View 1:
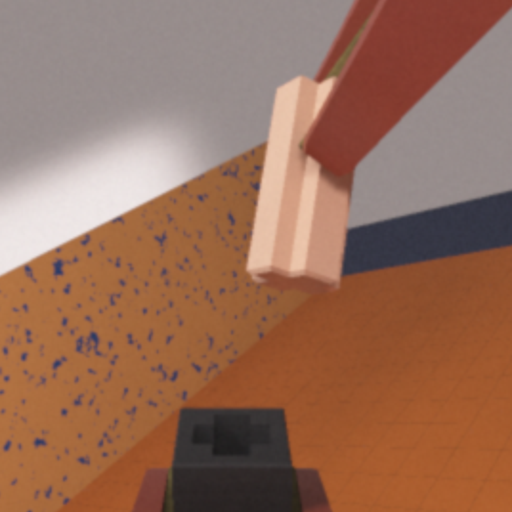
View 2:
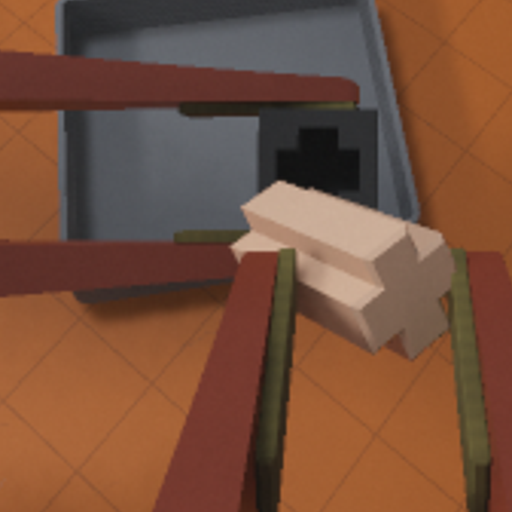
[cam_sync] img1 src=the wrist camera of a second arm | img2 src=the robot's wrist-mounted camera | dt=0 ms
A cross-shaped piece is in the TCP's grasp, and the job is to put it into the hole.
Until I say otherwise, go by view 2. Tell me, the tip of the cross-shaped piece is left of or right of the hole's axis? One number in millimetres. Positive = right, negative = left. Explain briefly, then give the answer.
Tip at (279, 235), hole at (317, 169)
Gap along the axis ≈ 29.0 mm
Pushed straight in, it lands at (293, 230)
Its miss has a component of 23.3 px left
Scale that way ≈ 6.19 px/mm
Offset = 23.3 / 6.19 = 3.8 mm
So: -3.8
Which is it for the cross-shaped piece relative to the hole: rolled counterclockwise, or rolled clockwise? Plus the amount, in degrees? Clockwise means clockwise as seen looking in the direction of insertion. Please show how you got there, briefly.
Across its tip, its midline runs from (242, 262) to (314, 210)
Matched to the hole, that would run from (237, 238) to (319, 233)
So it's rolled about 31° counterclockwise
So: 31° counterclockwise
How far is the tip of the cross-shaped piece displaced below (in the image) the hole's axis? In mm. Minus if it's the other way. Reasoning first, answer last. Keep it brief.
Tip at (279, 235), hole at (317, 169)
Gap along the axis ≈ 29.0 mm
Pushed straight in, it lands at (293, 230)
Its miss has a component of 60.8 px down in the image
Scale that way ≈ 6.42 px/mm
Offset = 60.8 / 6.42 = 9.5 mm
So: 9.5
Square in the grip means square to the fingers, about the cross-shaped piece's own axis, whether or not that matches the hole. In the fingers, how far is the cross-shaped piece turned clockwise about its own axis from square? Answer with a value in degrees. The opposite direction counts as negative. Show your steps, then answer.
Across its tip, its midline runs from (242, 262) to (314, 210)
Square in the fingers, that would run from (237, 241) to (319, 230)
So it's rolled about 28° counterclockwise
So: -28
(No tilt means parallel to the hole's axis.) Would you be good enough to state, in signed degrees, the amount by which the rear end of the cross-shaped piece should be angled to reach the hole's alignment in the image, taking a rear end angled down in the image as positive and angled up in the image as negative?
-10°
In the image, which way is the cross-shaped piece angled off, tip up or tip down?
Tip up
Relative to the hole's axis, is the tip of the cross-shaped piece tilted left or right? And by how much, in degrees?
31° left
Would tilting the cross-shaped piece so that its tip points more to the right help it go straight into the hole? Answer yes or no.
yes
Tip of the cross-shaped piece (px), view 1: (292, 283)
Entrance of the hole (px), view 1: (232, 433)
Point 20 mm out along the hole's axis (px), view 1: (232, 327)
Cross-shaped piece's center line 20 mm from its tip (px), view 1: (310, 166)
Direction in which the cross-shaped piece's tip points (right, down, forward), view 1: [-0.17, 0.96, -0.22]
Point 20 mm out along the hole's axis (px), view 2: (311, 166)
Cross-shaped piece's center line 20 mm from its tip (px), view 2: (353, 268)
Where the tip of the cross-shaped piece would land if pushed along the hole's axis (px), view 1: (287, 445)
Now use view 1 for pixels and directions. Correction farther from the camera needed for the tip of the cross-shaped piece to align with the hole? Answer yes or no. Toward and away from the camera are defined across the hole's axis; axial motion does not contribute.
Yes
